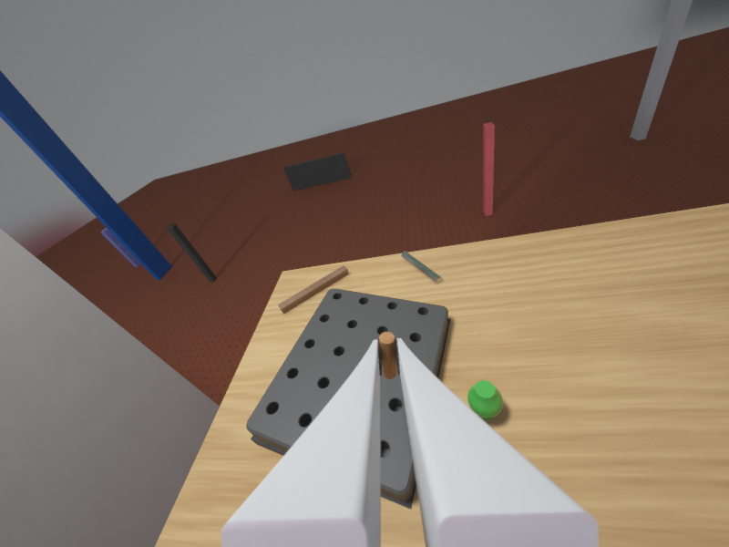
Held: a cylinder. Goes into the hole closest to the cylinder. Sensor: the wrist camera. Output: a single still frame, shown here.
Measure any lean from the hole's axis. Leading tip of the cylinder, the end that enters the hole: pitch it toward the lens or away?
Away
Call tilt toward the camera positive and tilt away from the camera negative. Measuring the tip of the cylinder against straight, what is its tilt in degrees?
+4°
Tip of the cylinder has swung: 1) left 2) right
1
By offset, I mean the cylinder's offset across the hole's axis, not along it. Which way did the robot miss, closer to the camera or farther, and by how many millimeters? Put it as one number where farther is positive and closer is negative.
+5 mm
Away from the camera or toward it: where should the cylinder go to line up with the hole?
Toward it
